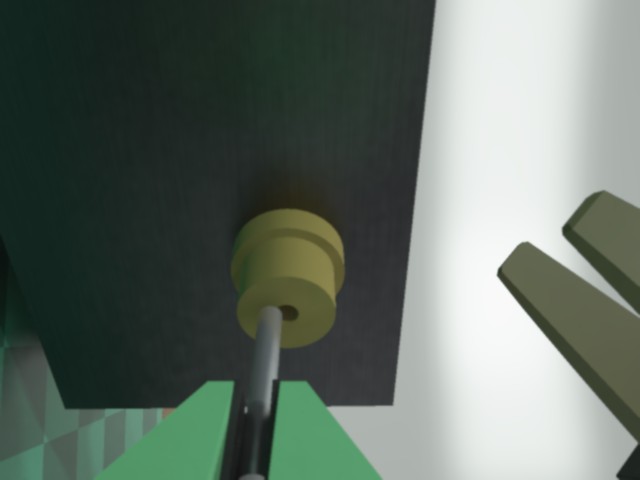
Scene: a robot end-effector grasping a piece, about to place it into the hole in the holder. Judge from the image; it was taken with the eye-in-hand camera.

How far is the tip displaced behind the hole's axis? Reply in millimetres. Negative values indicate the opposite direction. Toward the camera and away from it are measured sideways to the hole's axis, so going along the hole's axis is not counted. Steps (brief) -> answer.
Tip at (270, 315), hole at (286, 313)
Gap along the axis ≈ 1.6 mm
Pushed straight in, it lands at (270, 308)
Its miss has a component of 4.2 px toward the viewer
Scale that way ≈ 4.23 px/mm
Offset = 4.2 / 4.23 = 1.0 mm
Answer: -1.0
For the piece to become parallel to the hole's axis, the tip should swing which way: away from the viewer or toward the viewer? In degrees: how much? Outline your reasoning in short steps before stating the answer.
If it were straight, the piece would be seen about 44° from end-on
It's seen about 40° from end-on
Its rear end leans 44 - 40 = 4° toward the viewer, so its tip points away from the viewer
Answer: Toward, 4°
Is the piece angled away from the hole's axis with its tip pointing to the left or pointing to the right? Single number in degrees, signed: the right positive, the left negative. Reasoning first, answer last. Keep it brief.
Tip at (270, 315)
30 mm back along its center line: (255, 461)
If it were straight, that would be at (259, 472)
The difference has a component of 4.6 px to the left
At about 7.58 px/mm, that's 4.6 / 7.58 = 0.6 mm
Its rear end leans asin(0.6 / 30) = 1° that way, so its tip points to the right
Answer: 1
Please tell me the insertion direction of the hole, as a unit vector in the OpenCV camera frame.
[-0.01, -0.61, 0.79]
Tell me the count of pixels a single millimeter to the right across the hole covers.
5.8
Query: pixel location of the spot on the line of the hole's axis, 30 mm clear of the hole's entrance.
(280, 467)
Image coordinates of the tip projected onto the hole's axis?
(286, 320)
